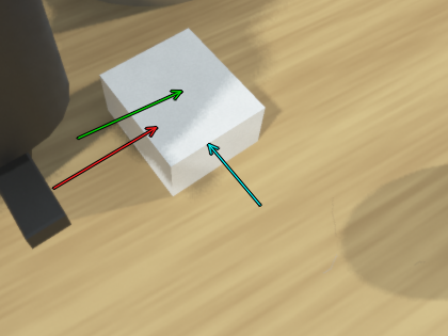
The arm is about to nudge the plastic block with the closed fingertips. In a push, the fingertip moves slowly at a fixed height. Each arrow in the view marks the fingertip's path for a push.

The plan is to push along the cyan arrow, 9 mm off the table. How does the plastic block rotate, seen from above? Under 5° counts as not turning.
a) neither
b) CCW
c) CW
a
